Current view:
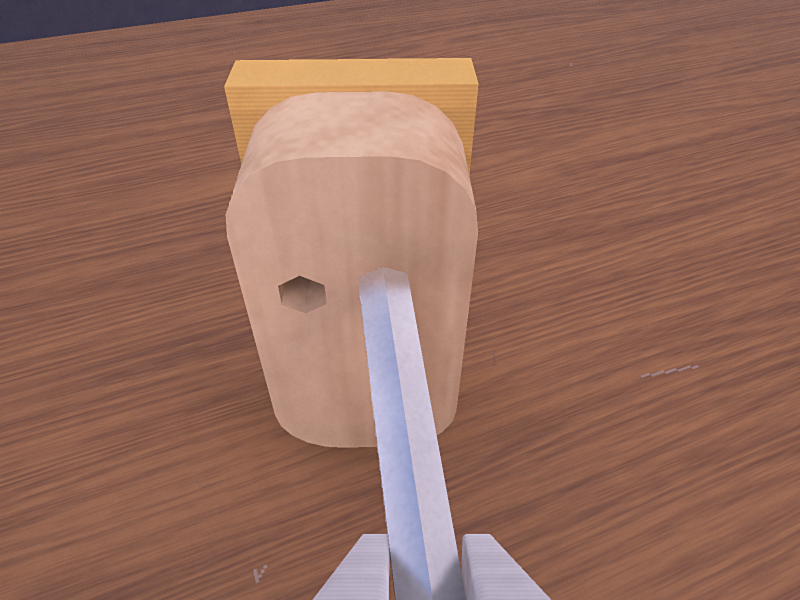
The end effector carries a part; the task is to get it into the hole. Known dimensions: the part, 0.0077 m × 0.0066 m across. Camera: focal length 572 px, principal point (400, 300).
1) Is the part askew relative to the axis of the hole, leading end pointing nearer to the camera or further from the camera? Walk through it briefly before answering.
If it were straight, the part would be seen about 43° from end-on
It's seen about 53° from end-on
Its rear end leans 53 - 43 = 10° further from the camera, so its leading end points nearer to the camera
Final answer: nearer
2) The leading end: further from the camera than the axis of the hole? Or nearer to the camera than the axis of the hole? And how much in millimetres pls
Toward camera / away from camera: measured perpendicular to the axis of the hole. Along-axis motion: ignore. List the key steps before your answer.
Leading end at (382, 281), hole at (302, 295)
Gap along the axis ≈ 5.2 mm
Pushed straight in, it lands at (382, 257)
Its miss has a component of 43.7 px nearer to the camera
Scale that way ≈ 4.97 px/mm
Offset = 43.7 / 4.97 = 8.8 mm
Final answer: nearer, 8.8 mm
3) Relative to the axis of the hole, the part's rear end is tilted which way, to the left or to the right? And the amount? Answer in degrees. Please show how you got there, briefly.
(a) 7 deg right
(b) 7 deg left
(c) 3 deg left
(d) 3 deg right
Leading end at (382, 281)
30 mm back along its center line: (415, 502)
If it were straight, that would be at (384, 485)
The difference has a component of 36.6 px to the right
At about 9.55 px/mm, that's 36.6 / 9.55 = 3.8 mm
Its rear end leans asin(3.8 / 30) = 7° that way, so its leading end points to the left
Final answer: a
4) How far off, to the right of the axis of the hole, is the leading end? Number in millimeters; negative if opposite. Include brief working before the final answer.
Leading end at (382, 281), hole at (302, 295)
Gap along the axis ≈ 5.2 mm
Pushed straight in, it lands at (382, 257)
Its miss has a component of 76.8 px to the right
Scale that way ≈ 6.78 px/mm
Offset = 76.8 / 6.78 = 11.3 mm
Final answer: 11.3
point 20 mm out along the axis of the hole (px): (288, 404)
